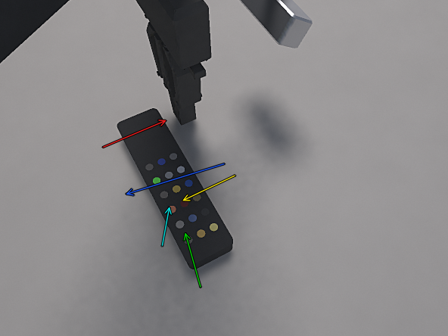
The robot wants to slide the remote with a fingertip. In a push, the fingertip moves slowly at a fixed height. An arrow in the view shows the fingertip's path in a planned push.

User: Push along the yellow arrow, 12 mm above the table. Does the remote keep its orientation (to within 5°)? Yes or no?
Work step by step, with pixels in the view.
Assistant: The push goes from (234, 175) to (183, 200).
In the view, it goes mostly left.
The center of mass is at (172, 183).
The push's line passes below the center of mass.
Pushing left, below the center of mass, turns it clockwise.
Answer: No
